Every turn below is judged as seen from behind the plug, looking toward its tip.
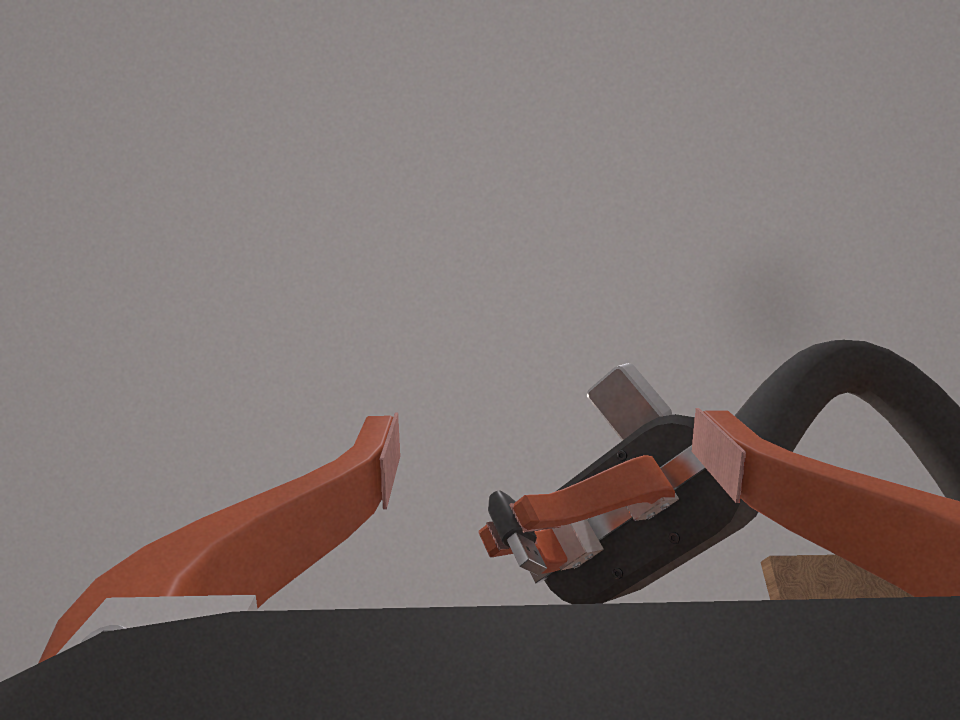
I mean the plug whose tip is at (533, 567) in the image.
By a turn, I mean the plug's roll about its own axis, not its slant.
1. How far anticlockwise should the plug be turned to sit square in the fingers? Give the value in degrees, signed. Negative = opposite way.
-10.5
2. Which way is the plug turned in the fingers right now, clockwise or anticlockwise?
anticlockwise
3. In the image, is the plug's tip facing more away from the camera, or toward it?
toward
